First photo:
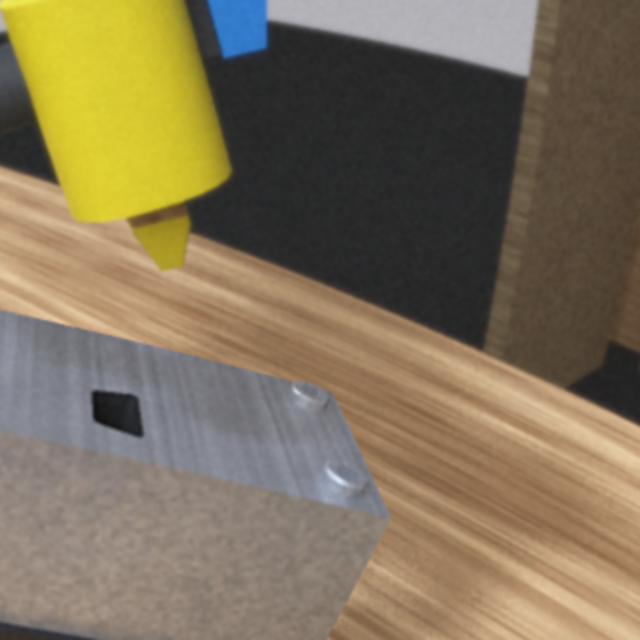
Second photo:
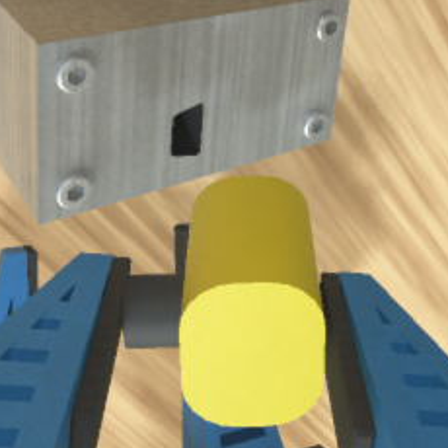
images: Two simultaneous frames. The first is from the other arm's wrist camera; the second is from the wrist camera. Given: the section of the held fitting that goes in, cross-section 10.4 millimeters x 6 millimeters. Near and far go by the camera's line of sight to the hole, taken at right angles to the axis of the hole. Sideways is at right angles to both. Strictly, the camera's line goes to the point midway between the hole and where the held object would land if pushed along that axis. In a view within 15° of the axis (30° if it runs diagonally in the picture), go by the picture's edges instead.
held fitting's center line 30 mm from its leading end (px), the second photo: (252, 339)
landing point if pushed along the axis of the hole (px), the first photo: (116, 417)
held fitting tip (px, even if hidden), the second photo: (249, 201)
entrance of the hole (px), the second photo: (186, 132)
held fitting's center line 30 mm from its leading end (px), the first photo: (89, 5)

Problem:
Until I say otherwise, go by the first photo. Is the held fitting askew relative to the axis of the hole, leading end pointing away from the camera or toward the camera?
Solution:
away

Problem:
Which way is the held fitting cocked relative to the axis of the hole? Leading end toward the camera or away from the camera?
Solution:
away
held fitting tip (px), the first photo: (169, 263)
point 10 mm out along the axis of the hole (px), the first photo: (141, 339)
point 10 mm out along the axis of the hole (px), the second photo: (216, 160)
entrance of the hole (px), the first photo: (116, 410)
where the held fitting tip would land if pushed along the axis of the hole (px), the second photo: (185, 140)

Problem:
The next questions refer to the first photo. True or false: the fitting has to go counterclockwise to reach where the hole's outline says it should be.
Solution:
False.

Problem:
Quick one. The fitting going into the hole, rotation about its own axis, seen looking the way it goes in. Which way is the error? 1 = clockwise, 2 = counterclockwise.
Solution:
2

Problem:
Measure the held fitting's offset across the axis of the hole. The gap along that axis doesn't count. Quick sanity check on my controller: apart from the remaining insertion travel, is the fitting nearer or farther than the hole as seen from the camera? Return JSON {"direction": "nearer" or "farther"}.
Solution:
{"direction": "nearer"}

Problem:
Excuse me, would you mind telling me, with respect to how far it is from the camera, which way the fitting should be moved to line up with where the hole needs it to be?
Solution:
Farther from the camera
